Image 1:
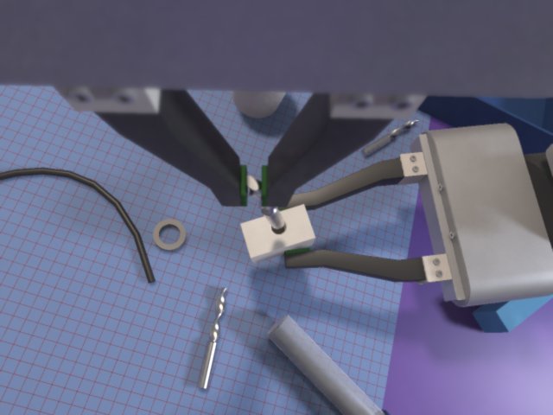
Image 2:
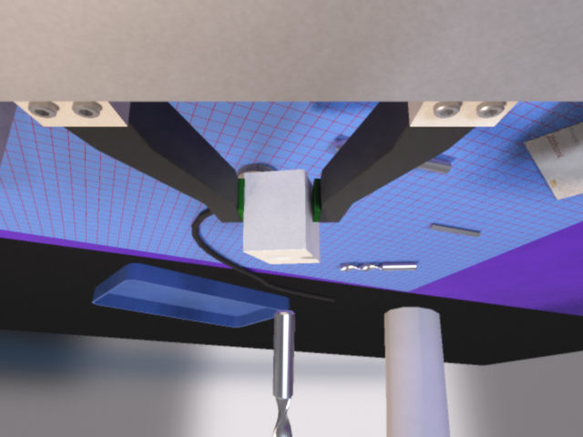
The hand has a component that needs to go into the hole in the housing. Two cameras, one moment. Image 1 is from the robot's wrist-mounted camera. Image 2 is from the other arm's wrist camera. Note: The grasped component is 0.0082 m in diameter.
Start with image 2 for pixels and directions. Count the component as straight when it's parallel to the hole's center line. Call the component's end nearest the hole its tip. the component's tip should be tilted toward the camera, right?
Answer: no
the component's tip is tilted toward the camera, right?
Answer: yes
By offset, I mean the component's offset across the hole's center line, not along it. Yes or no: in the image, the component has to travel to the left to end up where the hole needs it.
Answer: Yes
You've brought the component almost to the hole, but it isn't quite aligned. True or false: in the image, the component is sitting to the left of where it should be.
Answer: False
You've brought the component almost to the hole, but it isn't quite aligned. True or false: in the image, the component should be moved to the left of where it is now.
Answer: True
